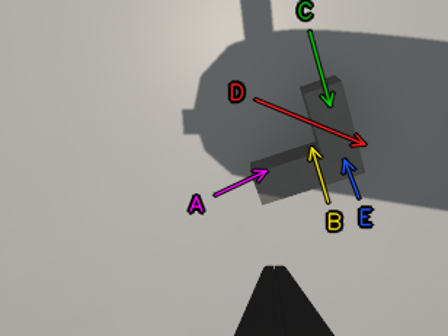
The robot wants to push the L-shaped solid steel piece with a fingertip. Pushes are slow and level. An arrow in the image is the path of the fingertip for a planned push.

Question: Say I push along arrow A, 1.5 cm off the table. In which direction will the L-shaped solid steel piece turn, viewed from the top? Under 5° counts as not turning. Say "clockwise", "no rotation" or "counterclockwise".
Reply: no rotation
